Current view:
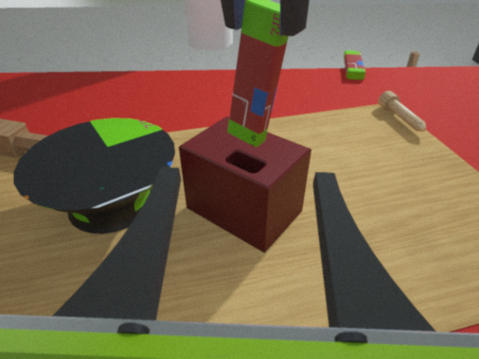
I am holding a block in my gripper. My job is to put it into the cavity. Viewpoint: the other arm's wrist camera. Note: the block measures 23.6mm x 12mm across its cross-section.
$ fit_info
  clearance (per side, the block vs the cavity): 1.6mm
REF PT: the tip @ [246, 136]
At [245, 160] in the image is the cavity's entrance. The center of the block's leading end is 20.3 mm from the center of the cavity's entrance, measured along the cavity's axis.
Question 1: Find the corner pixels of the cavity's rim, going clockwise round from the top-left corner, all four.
[222, 159], [236, 149], [267, 162], [254, 173]
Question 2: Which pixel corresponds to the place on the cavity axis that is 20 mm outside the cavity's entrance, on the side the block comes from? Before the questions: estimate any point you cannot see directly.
[245, 135]
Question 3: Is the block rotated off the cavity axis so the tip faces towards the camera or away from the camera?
Away
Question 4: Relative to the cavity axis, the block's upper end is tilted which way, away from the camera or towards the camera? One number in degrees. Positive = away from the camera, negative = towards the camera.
-3
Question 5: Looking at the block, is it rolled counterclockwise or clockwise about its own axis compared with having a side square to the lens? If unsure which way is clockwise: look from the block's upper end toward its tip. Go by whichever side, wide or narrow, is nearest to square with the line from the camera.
Clockwise
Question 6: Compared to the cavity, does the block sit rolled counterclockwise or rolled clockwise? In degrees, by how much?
3° counterclockwise
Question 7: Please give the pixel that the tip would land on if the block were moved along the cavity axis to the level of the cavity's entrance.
[245, 161]
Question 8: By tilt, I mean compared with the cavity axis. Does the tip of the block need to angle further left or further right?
Further right
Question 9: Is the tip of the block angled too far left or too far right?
Too far left
